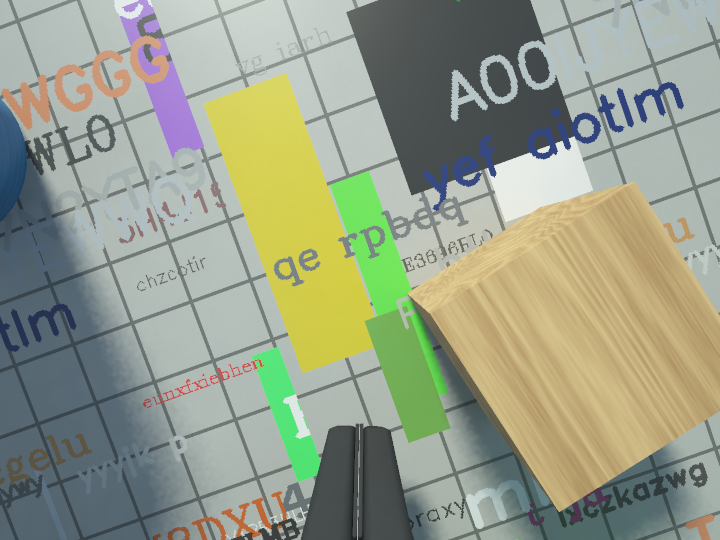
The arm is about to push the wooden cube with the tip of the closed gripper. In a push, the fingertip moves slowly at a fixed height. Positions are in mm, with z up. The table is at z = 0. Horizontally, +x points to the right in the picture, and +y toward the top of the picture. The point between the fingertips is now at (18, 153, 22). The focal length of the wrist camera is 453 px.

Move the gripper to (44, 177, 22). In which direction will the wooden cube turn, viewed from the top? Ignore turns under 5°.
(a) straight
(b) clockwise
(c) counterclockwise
b
